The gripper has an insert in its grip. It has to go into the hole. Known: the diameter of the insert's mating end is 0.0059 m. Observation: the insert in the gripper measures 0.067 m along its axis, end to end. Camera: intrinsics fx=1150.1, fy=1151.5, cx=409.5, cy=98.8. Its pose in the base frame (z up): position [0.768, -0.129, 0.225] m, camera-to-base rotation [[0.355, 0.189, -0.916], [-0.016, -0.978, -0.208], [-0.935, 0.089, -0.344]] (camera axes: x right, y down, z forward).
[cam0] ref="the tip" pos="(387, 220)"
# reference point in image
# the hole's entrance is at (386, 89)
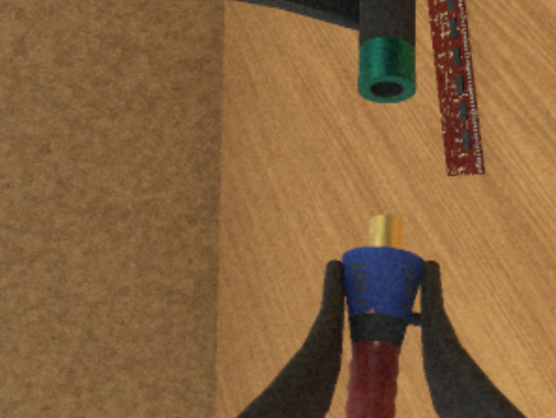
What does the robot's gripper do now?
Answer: Swing the insert's back end 4° to the right, pivoting on its tip. Shift the insert 7 mm further from the camera. Then slide it straight in.

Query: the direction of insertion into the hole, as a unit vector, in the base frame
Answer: [-0.60, 0.77, -0.23]

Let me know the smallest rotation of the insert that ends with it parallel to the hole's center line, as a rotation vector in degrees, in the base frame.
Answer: [3, 3, 1]

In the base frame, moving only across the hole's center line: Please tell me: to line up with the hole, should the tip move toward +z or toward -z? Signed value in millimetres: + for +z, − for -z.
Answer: -2

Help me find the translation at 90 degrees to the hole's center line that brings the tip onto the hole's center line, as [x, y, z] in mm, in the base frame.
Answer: [-5.1, -4.5, -1.6]
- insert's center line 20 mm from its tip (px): (377, 333)
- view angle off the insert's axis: 68°
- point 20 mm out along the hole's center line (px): (386, 186)
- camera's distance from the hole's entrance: 21.9 cm
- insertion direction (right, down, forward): [0.00, -0.88, 0.47]
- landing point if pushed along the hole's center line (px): (387, 72)
